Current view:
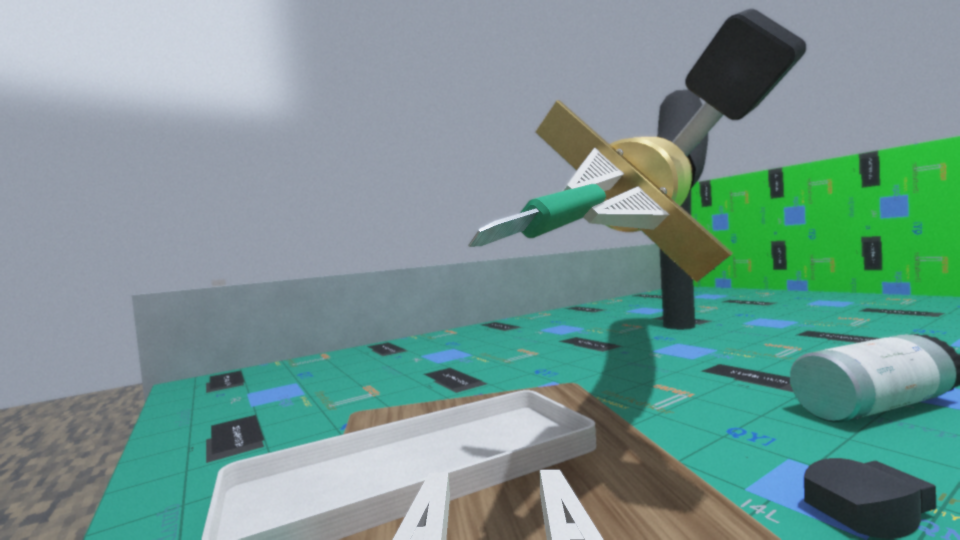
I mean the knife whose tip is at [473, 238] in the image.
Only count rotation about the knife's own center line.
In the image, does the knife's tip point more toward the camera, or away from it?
toward
